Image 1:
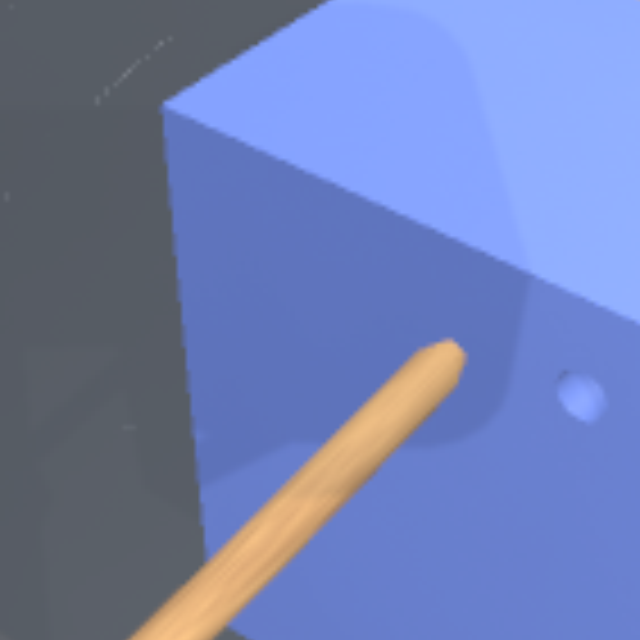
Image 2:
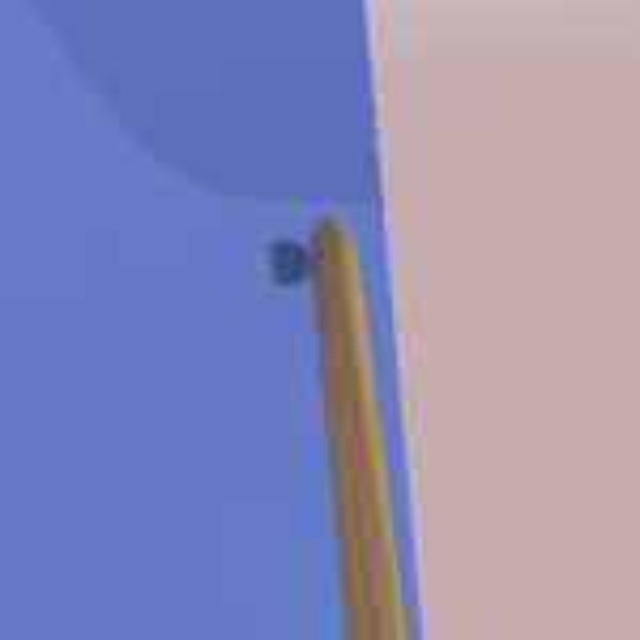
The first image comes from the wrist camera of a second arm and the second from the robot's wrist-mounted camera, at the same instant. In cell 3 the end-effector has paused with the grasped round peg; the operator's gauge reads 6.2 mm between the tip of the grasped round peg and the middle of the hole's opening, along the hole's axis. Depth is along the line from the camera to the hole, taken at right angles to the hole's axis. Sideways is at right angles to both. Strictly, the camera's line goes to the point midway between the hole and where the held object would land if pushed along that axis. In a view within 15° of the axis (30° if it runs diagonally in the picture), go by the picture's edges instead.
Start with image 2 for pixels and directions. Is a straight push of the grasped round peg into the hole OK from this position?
No. Swing the grasped round peg's back end 4° nearer to the camera, pivoting on its leading end. Shift the grasped round peg 4.5 mm to the left and 8.2 mm further from the camera. Then push it straight in.
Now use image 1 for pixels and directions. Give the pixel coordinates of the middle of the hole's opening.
[581, 396]
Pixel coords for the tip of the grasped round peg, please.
[452, 353]
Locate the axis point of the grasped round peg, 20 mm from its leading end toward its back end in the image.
[301, 507]
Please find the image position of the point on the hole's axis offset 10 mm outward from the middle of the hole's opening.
[507, 464]
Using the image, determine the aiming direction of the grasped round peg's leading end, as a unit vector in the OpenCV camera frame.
[0.58, -0.52, 0.63]
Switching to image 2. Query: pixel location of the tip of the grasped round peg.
[330, 226]
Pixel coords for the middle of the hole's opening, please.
[286, 263]
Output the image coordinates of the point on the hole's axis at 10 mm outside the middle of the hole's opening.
[295, 342]
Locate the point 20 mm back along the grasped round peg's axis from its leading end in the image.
[351, 416]
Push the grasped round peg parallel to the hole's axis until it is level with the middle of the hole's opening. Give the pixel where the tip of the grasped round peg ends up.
[322, 181]
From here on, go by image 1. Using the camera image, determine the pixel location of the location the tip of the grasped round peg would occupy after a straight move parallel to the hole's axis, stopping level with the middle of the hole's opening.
[499, 314]
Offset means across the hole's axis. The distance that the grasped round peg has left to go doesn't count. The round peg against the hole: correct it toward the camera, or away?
toward the camera
